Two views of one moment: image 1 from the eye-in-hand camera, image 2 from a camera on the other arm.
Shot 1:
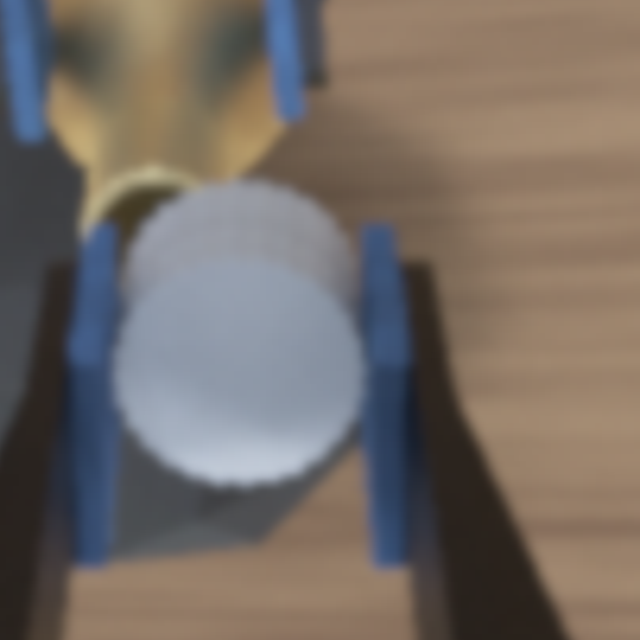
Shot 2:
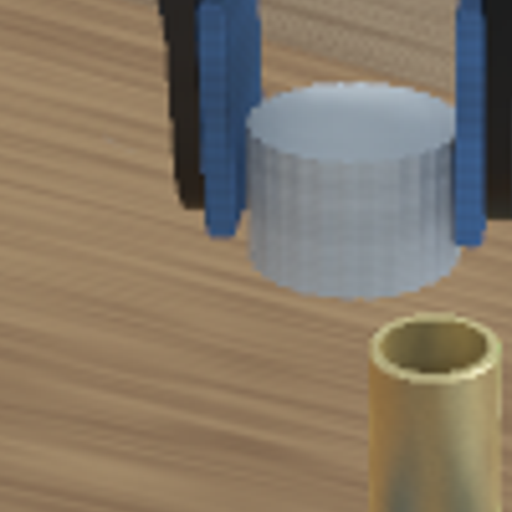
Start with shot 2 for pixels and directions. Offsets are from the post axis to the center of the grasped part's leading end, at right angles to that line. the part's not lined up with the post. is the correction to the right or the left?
to the right
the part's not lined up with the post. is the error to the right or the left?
to the left
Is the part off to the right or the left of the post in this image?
The left
